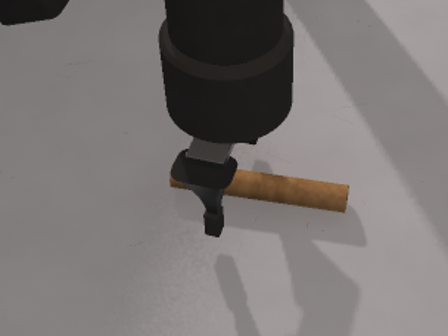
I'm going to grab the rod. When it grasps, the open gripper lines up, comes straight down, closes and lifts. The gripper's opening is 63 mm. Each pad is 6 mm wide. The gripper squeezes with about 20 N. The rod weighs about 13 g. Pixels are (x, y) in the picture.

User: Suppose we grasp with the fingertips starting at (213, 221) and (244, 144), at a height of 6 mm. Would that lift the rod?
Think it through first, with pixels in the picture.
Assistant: Way in: clear.
The fingers overlap it by 10 mm from their tips.
Width at the pads: 15 mm
Once gripped, the pads press on it head-on.
Weight: about 13 g
Center of mass: (259, 186), 19 mm horizontally from the middle of where it's gripped
The pads can hold that.
Answer: Yes.
